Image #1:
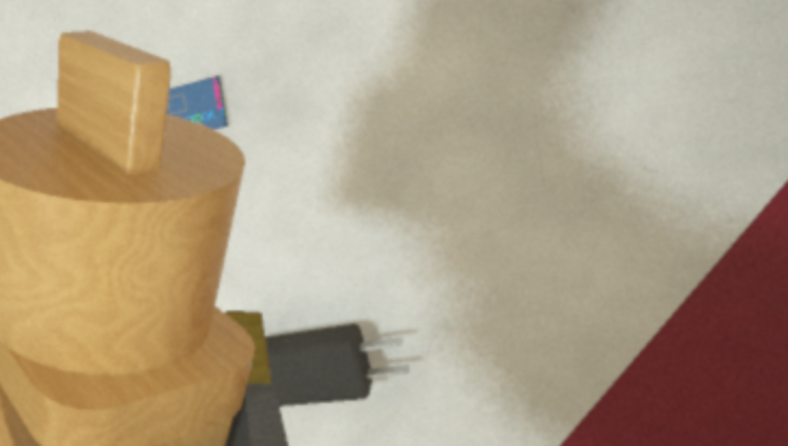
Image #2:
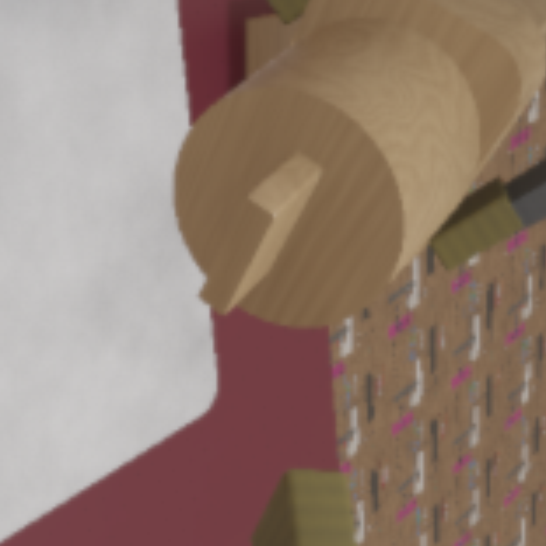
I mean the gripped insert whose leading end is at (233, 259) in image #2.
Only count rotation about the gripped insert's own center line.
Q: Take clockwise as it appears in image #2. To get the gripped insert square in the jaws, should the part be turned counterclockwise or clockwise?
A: clockwise
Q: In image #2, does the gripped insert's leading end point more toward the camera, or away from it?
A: toward
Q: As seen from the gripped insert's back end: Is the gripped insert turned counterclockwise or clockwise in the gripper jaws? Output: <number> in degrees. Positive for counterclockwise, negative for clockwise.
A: -26
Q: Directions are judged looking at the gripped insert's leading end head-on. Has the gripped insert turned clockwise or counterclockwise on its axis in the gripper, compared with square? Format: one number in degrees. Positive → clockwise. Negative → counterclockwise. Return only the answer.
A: -26
